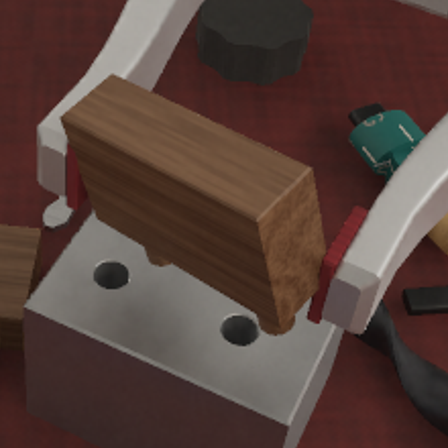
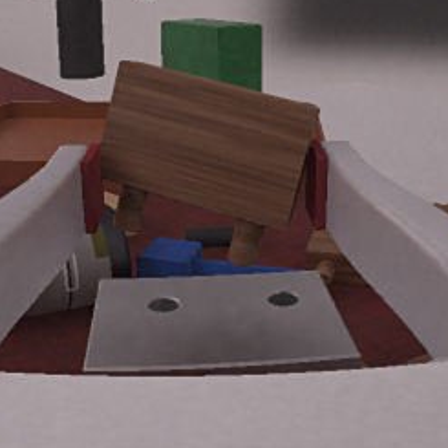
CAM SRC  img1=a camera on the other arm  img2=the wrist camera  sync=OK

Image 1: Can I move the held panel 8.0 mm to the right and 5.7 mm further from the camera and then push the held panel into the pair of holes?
No. That move goes the wrong way. Tilt the held panel's back end 16° to the right, pivoting on its lower end. Twist it 18° anticlockwise, as seen from its back end. Shift the held panel 8.0 mm to the left and 5.7 mm further from the camera. Then push it straight in.
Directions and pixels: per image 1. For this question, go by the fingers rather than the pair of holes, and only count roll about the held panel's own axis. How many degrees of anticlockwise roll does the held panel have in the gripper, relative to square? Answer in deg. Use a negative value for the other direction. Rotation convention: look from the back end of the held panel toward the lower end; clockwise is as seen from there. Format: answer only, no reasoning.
-14
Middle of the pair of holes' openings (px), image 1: [174, 301]
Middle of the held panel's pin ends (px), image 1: [218, 287]
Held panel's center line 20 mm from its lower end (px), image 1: [198, 216]
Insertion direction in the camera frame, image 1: [-0.04, 0.68, 0.73]
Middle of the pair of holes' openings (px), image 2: [223, 301]
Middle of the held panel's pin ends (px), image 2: [182, 245]
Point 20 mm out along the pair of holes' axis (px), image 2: [223, 223]
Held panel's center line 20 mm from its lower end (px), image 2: [202, 163]
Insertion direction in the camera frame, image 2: [0.02, 0.98, 0.22]
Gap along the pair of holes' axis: 13.7 mm
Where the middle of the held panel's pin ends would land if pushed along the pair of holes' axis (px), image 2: [183, 297]
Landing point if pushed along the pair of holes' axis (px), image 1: [211, 330]
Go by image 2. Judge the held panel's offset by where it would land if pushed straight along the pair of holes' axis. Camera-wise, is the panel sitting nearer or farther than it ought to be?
farther
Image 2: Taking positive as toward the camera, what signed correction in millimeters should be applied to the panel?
+2.5 mm
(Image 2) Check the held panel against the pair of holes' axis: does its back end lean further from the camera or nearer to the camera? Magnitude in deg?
Further, 6°
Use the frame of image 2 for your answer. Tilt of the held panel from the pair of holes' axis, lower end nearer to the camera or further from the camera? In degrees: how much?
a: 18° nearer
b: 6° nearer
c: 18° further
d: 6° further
b
